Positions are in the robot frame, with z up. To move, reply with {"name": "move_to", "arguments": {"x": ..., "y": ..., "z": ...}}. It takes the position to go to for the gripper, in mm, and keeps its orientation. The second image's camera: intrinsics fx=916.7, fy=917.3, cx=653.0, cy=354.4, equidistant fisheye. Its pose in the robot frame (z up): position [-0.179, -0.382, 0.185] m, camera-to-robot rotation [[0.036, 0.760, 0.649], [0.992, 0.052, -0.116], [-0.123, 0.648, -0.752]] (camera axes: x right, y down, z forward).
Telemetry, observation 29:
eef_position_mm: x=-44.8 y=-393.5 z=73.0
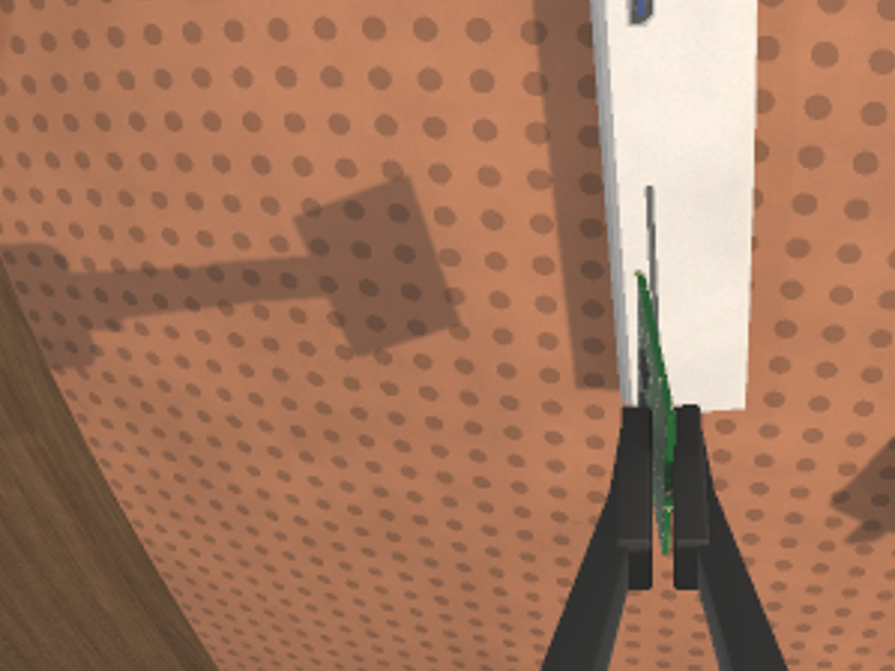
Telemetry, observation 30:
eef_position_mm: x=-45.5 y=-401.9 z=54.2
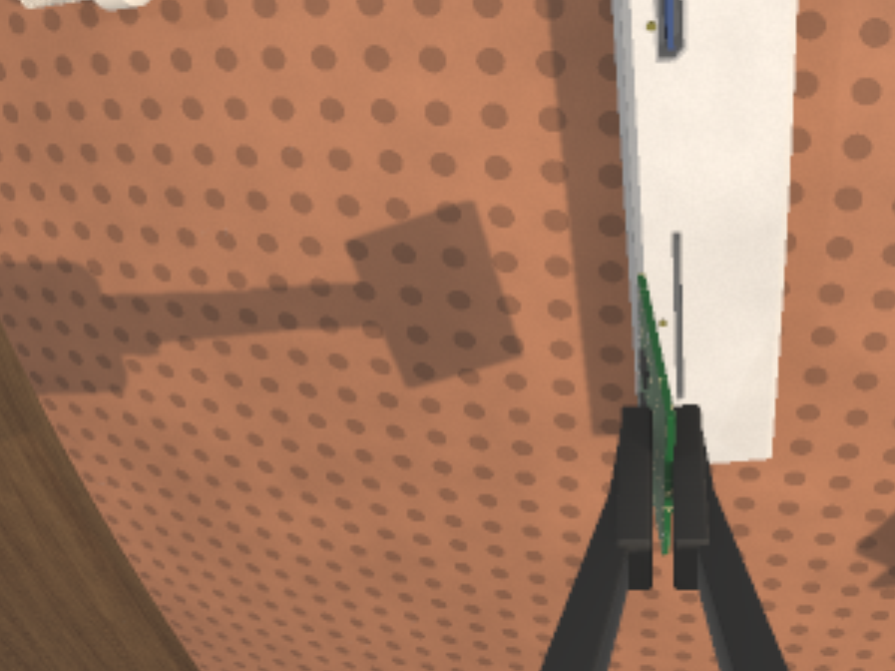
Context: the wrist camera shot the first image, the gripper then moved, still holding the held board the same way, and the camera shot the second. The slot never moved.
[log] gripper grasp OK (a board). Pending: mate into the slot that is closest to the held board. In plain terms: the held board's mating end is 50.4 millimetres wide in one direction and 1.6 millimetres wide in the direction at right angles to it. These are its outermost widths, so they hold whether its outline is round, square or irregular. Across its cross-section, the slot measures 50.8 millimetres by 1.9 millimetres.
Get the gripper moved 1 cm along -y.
{"name": "move_to", "arguments": {"x": -45.5, "y": -411.9, "z": 54.2}}
